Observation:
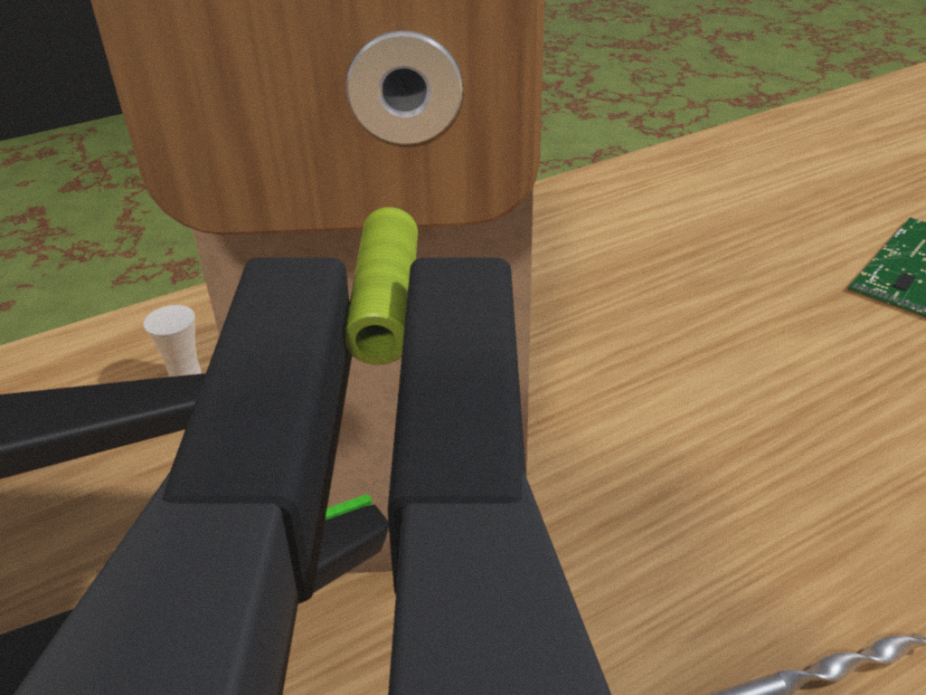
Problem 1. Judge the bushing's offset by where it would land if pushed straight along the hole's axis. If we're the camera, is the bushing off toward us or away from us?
toward us
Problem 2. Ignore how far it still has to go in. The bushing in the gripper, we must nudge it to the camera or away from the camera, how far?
Away from the camera, 0.9 mm.
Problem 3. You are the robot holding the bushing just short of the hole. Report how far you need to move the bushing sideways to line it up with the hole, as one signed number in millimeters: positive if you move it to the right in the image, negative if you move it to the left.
+0.7 mm
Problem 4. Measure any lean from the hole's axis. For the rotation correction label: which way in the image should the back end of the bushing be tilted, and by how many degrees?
Right, 2°
